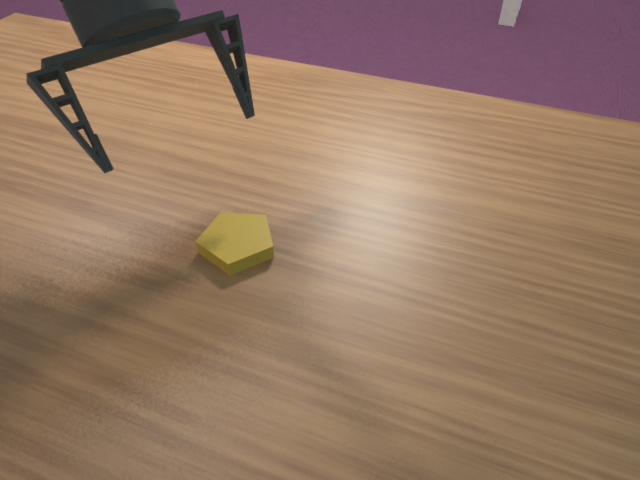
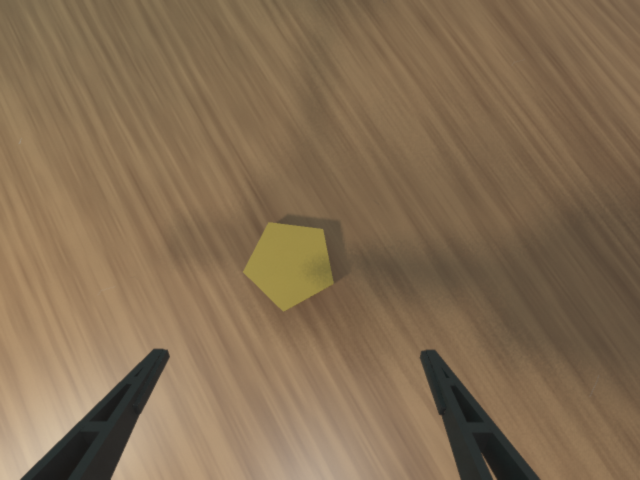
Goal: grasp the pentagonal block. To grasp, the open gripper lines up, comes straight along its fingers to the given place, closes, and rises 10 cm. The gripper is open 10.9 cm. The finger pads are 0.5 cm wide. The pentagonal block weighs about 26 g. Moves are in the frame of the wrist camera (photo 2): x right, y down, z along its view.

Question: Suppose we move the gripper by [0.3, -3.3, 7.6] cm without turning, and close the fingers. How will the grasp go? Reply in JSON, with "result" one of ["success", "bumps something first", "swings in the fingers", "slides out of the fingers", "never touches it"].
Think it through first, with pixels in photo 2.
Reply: Open fingertips: [227, 264] and [388, 264]
Their height above the table: 0.7 cm
Way in: clear.
The fingers overlap it by 0.8 cm from their tips.
Width at the pads: 5.9 cm
Once gripped, the pads press on it about 10° from head-on.
Weight: about 26 g
Center of mass: [291, 264]
The pads can hold that.
Answer: {"result": "success"}

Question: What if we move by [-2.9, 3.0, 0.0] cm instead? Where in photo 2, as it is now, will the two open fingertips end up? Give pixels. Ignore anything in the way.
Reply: [102, 420] and [353, 421]

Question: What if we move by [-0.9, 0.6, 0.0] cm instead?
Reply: [148, 365] and [399, 366]
